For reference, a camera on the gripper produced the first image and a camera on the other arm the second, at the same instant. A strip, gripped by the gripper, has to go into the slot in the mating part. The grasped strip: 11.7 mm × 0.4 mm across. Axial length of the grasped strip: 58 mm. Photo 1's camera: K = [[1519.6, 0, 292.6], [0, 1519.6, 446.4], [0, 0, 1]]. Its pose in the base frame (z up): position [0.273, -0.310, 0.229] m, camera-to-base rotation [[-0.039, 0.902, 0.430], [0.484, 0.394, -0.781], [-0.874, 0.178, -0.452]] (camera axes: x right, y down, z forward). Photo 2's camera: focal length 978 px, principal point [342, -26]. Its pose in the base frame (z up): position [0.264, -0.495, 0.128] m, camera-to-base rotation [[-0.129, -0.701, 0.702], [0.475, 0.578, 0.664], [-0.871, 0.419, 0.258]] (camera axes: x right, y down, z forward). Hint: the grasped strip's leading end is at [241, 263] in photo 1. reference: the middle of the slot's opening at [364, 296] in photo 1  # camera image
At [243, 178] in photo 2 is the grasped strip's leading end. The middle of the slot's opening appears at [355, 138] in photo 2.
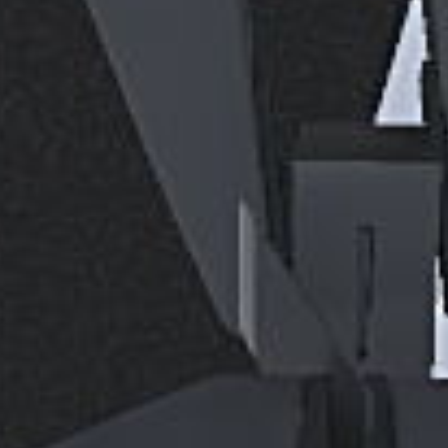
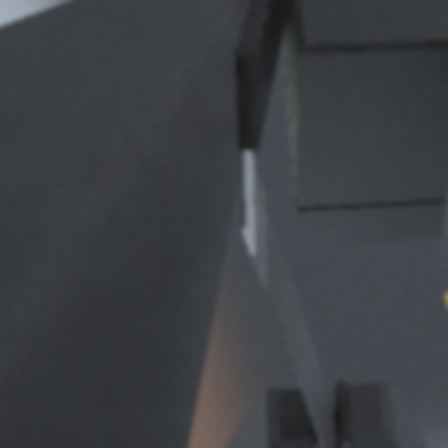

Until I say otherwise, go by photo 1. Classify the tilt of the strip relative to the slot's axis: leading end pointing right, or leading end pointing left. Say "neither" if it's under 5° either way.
left

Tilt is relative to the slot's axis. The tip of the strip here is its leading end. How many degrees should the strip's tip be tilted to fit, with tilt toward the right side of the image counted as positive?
11°

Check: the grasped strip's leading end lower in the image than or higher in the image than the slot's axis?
higher

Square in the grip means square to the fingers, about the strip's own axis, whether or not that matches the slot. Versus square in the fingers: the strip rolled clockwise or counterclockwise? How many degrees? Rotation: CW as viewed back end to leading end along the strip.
0°

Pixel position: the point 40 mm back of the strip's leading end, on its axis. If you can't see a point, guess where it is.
[313, 396]

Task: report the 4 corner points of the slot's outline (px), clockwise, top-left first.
[360, 230], [370, 230], [367, 360], [358, 360]

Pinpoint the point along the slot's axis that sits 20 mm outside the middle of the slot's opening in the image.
[365, 358]

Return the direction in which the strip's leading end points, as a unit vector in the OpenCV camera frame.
[-0.15, -0.33, 0.93]

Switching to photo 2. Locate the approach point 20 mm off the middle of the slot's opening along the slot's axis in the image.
[347, 257]

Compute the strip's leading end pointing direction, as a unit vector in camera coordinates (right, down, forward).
[-0.15, -0.76, -0.63]

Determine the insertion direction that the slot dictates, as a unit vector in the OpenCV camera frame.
[0.04, -0.77, -0.63]

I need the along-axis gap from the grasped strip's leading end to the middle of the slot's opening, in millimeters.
1 mm

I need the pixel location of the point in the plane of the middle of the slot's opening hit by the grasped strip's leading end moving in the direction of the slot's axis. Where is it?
[242, 169]

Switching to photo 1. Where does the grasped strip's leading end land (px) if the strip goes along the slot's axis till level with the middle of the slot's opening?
[242, 260]

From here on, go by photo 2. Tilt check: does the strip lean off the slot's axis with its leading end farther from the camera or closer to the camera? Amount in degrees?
0°

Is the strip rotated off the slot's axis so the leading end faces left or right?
left

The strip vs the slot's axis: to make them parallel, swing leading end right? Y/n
yes

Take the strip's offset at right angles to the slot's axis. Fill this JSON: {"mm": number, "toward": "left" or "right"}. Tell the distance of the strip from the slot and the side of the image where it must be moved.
{"mm": 11, "toward": "right"}
